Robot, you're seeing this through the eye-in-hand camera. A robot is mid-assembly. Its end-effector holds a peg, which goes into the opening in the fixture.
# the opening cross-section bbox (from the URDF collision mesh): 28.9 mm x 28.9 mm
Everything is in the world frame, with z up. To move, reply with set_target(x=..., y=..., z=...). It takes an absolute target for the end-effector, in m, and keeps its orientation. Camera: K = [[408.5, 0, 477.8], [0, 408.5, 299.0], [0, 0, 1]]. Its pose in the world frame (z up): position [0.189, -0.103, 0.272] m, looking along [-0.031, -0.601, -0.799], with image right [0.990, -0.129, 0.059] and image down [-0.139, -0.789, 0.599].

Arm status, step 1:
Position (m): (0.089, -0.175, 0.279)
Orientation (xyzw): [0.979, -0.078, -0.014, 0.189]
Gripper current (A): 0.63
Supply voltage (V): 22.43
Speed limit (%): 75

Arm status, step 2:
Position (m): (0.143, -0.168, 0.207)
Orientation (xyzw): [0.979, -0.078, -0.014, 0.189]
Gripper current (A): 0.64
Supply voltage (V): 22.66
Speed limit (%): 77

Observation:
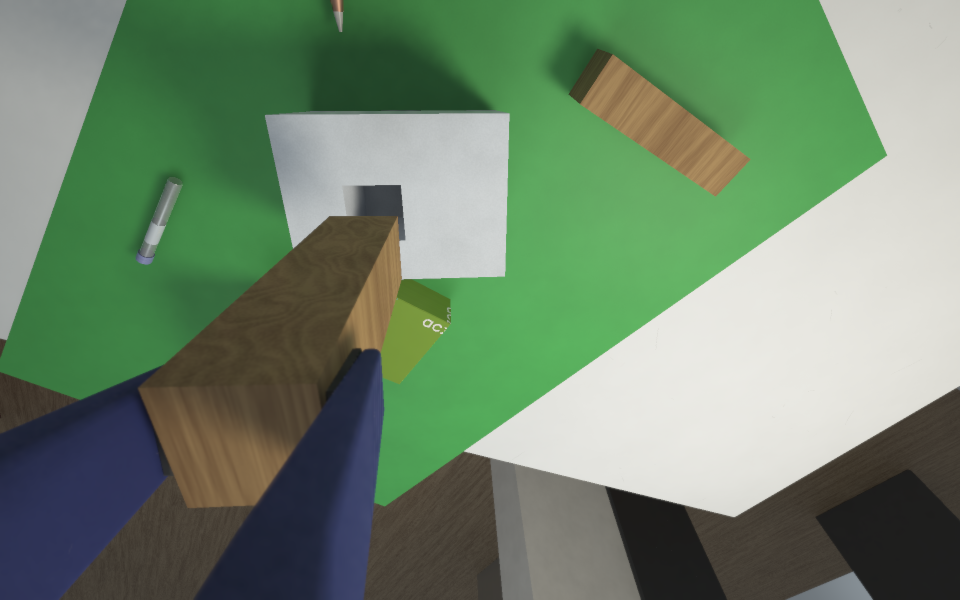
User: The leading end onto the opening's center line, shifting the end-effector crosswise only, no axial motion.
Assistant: set_target(x=0.140, y=-0.163, z=0.206)
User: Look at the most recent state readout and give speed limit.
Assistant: 77%
